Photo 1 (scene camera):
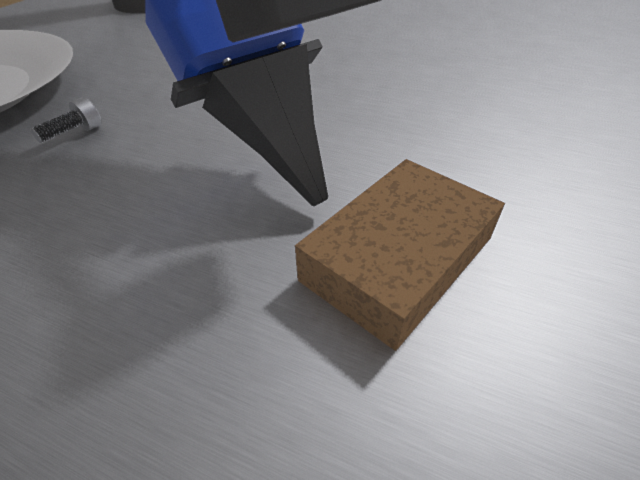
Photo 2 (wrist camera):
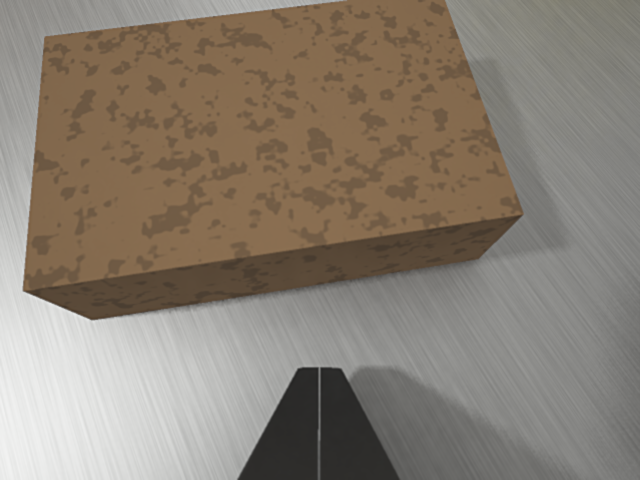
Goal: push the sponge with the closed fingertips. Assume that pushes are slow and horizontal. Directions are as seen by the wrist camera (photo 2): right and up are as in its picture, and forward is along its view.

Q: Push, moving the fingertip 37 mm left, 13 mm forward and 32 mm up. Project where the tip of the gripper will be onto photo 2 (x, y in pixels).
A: [156, 221]

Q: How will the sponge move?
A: It slides, and turns clockwise by about 20° (seen from above).

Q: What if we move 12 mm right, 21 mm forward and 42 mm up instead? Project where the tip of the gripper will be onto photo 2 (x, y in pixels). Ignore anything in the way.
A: [368, 182]

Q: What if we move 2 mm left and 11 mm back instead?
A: [310, 398]
